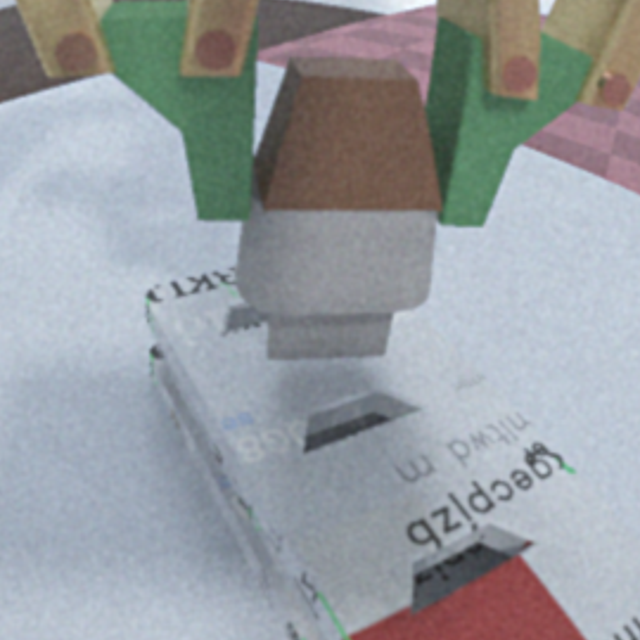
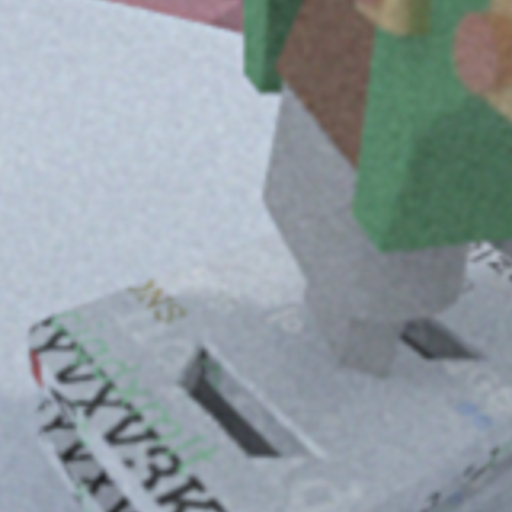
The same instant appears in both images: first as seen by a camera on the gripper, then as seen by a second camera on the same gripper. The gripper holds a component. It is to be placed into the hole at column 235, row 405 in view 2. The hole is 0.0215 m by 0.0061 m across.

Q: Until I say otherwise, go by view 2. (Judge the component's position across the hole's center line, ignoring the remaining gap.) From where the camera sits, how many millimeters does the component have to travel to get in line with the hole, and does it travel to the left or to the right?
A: 10.5 mm, to the left
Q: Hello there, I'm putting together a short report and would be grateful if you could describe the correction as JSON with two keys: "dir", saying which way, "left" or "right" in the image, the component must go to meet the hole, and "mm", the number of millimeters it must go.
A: {"dir": "left", "mm": 10.5}
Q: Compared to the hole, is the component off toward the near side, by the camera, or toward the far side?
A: Toward the far side, 12.3 mm.
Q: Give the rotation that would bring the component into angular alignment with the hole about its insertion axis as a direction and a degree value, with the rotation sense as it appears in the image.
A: anticlockwise 21 deg
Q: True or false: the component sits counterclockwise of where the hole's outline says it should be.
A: False.
